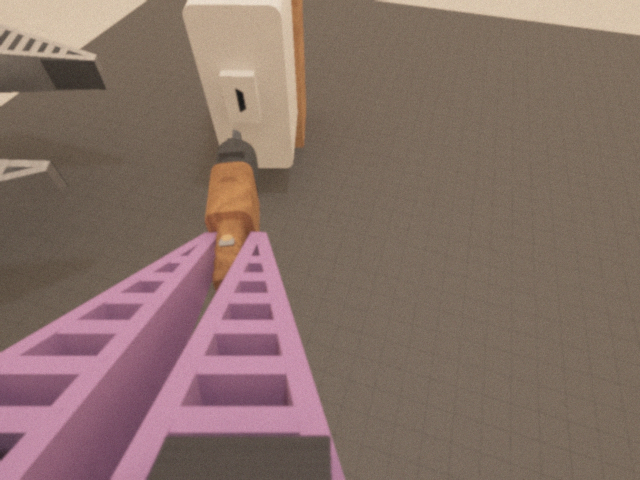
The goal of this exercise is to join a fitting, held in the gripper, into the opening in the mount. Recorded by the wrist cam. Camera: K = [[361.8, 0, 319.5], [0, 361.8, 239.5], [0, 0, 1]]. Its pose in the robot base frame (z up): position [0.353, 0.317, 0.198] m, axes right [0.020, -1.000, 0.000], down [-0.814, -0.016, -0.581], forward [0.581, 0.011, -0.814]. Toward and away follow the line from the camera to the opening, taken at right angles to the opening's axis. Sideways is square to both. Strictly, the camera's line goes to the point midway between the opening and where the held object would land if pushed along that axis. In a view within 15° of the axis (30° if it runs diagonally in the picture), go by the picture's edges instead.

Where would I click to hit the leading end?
[238, 140]

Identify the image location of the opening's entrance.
[241, 100]

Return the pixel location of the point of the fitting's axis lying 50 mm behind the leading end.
[234, 233]

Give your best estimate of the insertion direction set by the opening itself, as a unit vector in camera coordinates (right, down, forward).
[0.02, -0.81, 0.58]

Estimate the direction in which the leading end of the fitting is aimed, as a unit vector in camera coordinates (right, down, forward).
[-0.12, -0.75, 0.65]

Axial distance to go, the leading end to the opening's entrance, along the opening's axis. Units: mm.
22 mm

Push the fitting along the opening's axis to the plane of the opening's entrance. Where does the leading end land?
[246, 106]

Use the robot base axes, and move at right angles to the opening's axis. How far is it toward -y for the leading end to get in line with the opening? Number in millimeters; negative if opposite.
-2

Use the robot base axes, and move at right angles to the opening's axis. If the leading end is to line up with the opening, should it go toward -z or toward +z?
+z

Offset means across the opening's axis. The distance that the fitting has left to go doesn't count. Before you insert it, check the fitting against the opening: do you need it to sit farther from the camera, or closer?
Closer

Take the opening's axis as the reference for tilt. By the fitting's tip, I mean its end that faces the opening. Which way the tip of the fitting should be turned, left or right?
It should be turned to the right.

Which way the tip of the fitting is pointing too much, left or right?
It points too much to the left.

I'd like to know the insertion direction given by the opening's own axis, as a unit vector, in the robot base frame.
[1.00, 0.00, 0.00]

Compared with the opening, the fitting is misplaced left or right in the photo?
Right

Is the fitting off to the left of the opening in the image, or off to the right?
It's off to the right.

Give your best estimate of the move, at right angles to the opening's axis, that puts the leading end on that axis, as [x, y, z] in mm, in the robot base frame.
[0.0, 1.9, 2.8]

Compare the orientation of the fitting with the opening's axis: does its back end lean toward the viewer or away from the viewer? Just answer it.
Toward

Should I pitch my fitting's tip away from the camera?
No.
